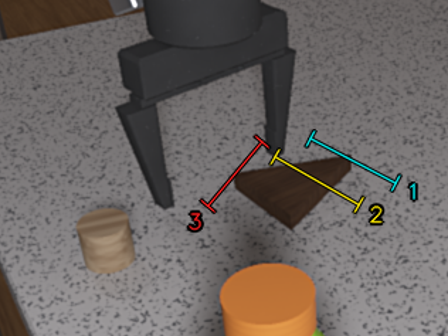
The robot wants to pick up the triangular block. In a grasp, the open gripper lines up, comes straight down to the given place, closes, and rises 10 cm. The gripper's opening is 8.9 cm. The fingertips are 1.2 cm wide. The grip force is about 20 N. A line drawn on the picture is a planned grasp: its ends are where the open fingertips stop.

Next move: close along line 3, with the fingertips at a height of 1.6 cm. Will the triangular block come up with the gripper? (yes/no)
no
